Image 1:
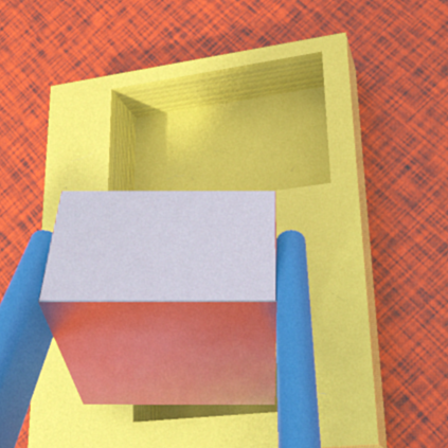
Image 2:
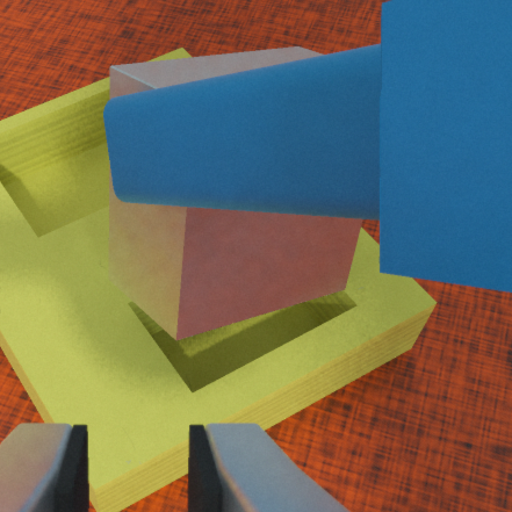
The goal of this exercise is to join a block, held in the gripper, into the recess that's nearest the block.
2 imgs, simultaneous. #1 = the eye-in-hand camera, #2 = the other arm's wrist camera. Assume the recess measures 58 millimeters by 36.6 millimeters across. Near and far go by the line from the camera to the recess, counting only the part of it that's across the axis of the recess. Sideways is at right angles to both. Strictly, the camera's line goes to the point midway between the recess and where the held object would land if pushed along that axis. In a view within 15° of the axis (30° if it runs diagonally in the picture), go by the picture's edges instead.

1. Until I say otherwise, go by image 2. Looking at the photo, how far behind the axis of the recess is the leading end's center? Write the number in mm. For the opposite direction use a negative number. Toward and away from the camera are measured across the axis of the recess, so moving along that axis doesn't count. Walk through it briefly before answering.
Image 2: leading end at (226, 285), recess at (241, 304)
Image 1: leading end at (182, 353), recess at (217, 359)
Let g be the gap along the axis, d the offset away from image 2's camera, and s the offset to the right in image 2
s ≈ -5.0 mm
In image 2 it looks 4.6 mm out along the axis: 0.61 g + 0.79 d + 0.02 s = 4.6
In image 1 it looks 4.0 mm across the axis (down is positive): -1.0 d + 0.1 s = 4.0
Solving: g = 13.5 mm, d = -4.5 mm
Answer: -4.5
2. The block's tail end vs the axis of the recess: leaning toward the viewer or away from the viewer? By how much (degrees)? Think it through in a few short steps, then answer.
If it were straight, the block would be seen about 39° from end-on
It's seen about 62° from end-on
Its tail end leans 62 - 39 = 23° away from the viewer, so its leading end points toward the viewer
Answer: 23 degrees away
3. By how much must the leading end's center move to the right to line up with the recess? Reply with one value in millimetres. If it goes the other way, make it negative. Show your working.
Leading end at (226, 285), recess at (241, 304)
Gap along the axis ≈ 13.6 mm
Pushed straight in, it lands at (223, 314)
Its miss has a component of 16.8 px to the left
Scale that way ≈ 3.37 px/mm
Offset = 16.8 / 3.37 = 5.0 mm
Answer: 5.0
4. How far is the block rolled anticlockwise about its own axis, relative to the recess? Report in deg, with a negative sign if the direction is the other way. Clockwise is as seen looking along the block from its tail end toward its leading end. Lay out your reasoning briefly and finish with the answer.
Across its leading end, its midline runs from (140, 309) to (303, 264)
Matched to the recess, that would run from (139, 308) to (304, 264)
So it's rolled about 0°
Answer: 0
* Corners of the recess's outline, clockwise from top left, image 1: (135, 313), (302, 295), (308, 409), (132, 422)
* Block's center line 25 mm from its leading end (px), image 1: (175, 308)
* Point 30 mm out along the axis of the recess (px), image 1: (185, 338)
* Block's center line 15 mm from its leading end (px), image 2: (233, 235)
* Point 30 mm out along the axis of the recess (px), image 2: (252, 234)
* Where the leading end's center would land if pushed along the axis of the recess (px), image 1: (197, 361)
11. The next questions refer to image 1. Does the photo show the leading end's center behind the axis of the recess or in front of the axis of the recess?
Behind
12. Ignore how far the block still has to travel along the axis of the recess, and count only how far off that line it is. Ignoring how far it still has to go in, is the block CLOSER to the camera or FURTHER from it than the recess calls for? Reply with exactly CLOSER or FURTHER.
FURTHER
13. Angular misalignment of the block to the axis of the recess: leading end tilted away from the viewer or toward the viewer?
Away
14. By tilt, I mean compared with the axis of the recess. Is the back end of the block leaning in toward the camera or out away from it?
toward
